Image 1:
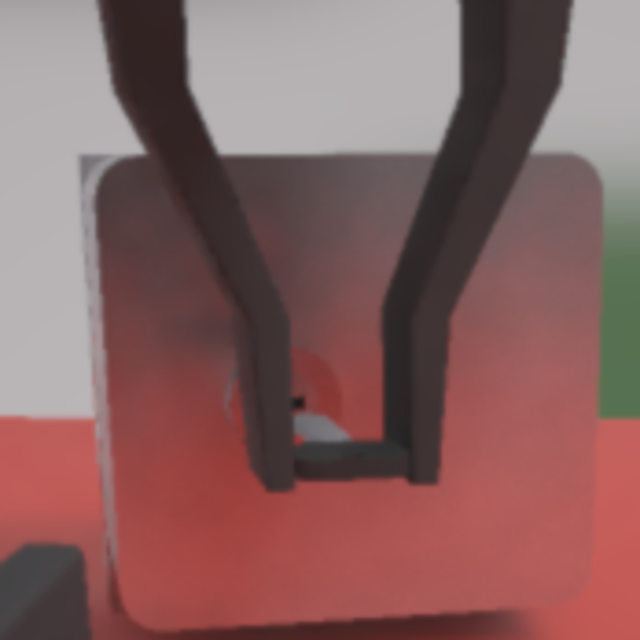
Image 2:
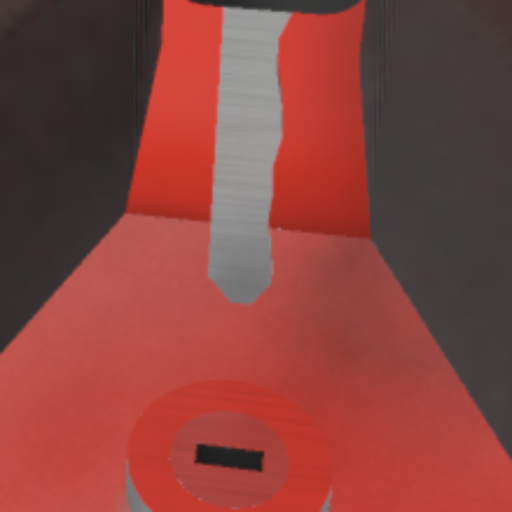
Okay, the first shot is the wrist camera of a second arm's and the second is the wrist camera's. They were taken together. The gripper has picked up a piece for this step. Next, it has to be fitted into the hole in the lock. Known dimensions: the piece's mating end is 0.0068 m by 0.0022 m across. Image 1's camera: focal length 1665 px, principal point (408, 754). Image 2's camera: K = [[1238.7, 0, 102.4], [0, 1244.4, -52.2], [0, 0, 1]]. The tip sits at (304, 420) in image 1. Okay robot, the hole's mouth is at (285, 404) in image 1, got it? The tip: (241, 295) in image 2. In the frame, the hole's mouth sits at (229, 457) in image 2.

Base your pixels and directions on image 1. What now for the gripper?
It's lined up and straight, so guide it straight in.
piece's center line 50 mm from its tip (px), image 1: (355, 468)
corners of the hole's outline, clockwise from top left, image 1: (266, 397), (304, 396), (304, 410), (267, 412)
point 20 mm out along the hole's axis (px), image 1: (302, 418)
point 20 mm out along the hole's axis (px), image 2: (240, 314)
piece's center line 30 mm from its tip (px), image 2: (260, 33)
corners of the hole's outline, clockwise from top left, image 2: (196, 443), (263, 451), (262, 472), (194, 463)
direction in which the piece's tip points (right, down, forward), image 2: [-0.01, 0.90, 0.44]
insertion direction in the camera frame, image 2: [-0.01, 0.90, 0.44]
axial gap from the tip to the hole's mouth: 22 mm
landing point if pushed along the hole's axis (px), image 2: (229, 457)
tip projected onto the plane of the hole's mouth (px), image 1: (286, 404)
